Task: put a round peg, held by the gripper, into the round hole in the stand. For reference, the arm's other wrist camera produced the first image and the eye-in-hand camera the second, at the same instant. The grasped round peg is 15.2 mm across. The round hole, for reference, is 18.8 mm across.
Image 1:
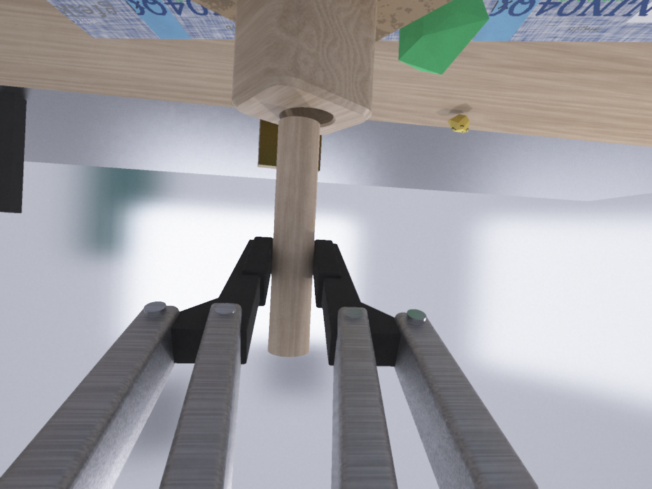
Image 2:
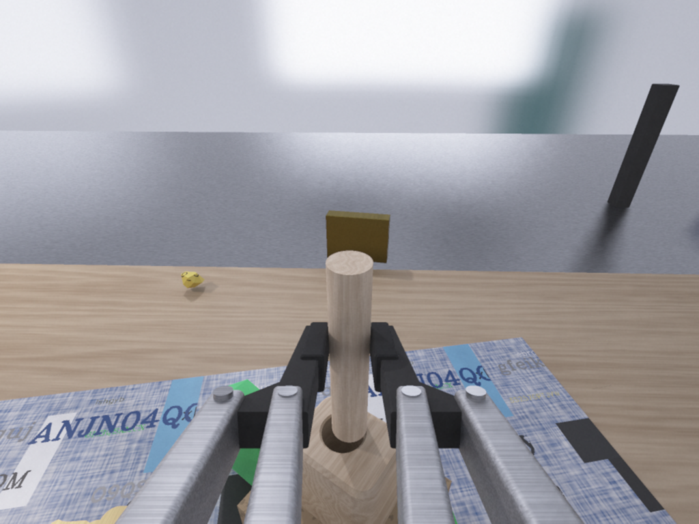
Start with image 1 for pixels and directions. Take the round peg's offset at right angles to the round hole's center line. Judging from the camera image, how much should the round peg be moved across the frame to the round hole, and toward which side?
2.8 mm toward the right

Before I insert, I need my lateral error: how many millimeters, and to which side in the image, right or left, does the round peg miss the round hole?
2.8 mm, left

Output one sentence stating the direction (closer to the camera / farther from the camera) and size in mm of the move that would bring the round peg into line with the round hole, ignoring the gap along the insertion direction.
Move it 1.2 mm closer to the camera.

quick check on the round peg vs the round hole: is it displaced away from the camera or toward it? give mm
away from the camera, 1.2 mm

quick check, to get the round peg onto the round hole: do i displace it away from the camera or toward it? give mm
toward the camera, 1.2 mm
